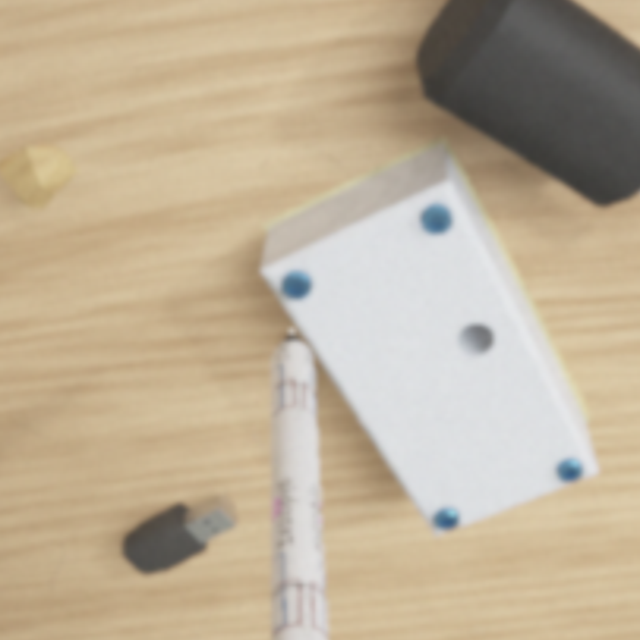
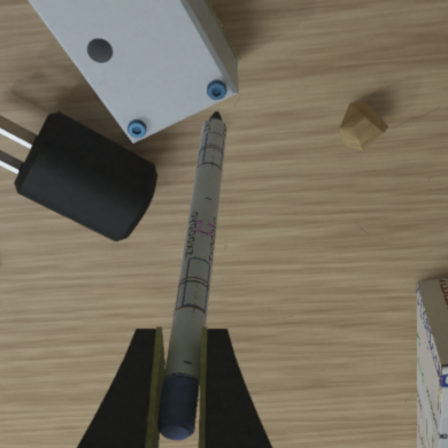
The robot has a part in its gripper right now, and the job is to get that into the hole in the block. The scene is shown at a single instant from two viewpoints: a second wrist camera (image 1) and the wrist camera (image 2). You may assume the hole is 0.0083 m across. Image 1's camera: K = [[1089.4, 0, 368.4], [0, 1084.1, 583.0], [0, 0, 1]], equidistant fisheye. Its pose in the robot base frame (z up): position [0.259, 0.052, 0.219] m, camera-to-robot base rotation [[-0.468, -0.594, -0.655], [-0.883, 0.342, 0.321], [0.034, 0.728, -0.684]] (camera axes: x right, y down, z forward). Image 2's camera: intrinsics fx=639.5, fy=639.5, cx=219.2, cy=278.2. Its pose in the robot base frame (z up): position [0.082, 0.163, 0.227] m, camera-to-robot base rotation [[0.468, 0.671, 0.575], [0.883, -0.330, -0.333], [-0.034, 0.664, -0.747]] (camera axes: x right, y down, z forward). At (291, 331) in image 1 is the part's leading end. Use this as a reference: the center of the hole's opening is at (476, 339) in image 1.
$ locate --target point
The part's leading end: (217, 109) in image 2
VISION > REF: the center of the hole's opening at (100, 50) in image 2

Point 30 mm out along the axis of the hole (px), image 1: (488, 419)
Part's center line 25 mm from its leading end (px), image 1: (292, 400)
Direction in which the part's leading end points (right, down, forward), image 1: [-0.07, -0.67, 0.74]
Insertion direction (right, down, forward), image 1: [0.00, -0.68, 0.73]
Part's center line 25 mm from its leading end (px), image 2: (210, 157)
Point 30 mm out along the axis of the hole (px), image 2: (86, 99)
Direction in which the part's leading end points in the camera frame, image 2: [0.07, -0.72, 0.69]
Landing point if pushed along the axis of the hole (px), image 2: (217, 83)
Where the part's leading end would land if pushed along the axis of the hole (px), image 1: (296, 291)

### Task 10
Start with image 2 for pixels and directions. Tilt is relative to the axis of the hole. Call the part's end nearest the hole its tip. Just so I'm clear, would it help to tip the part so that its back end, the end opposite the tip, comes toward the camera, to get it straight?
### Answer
Yes

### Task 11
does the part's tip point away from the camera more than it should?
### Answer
no

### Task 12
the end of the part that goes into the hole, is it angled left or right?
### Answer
right

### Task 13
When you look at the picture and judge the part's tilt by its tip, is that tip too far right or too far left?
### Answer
The tip is too far right.

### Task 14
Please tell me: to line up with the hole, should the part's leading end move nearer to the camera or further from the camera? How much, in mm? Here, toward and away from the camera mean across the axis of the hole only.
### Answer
4 mm nearer

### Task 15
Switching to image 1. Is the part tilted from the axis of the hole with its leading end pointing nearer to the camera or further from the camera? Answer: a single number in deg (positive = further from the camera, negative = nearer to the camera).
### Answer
1

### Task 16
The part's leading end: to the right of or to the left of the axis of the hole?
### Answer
Left

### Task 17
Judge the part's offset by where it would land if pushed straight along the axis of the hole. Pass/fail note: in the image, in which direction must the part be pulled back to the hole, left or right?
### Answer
Right
